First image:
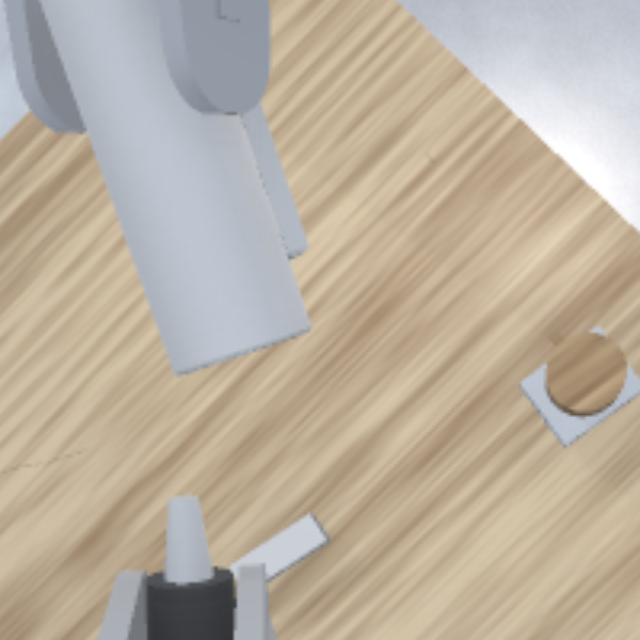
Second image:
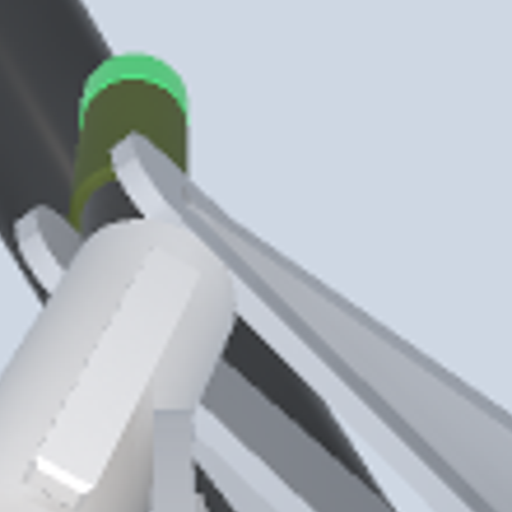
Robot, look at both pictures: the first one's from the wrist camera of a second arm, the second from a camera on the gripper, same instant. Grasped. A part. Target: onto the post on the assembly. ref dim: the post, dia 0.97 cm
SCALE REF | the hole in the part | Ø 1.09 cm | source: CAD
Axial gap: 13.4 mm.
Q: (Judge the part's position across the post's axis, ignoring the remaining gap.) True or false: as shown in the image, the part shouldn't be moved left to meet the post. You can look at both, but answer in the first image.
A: False
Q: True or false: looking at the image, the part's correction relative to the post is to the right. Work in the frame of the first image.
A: False
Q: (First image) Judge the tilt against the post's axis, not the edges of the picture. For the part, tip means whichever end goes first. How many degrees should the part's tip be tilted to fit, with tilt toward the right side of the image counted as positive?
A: -16°
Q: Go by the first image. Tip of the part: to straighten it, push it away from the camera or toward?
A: Away
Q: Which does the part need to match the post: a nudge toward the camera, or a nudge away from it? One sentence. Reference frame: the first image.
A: It needs a nudge toward the camera.
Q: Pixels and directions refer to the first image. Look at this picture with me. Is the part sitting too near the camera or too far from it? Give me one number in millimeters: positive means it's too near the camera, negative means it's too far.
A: -3 mm
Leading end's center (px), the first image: (244, 353)
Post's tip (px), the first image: (183, 497)
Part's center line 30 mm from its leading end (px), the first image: (139, 53)
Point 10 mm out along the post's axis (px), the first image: (175, 395)
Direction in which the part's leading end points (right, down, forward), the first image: [0.32, 0.94, 0.14]
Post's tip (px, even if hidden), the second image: (124, 303)
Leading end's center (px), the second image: (153, 293)
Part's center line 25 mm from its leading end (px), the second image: (61, 466)
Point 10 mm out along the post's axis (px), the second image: (122, 351)
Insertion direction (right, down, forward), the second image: [-0.05, -0.43, 0.90]
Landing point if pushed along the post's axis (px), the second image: (155, 232)
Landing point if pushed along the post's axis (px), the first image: (252, 487)
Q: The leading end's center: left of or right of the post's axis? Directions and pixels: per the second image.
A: Right
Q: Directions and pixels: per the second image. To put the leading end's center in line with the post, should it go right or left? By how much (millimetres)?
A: Left, 3 mm
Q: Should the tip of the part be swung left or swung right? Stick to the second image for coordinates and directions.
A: It should be swung left.
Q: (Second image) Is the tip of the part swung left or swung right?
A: It's swung right.
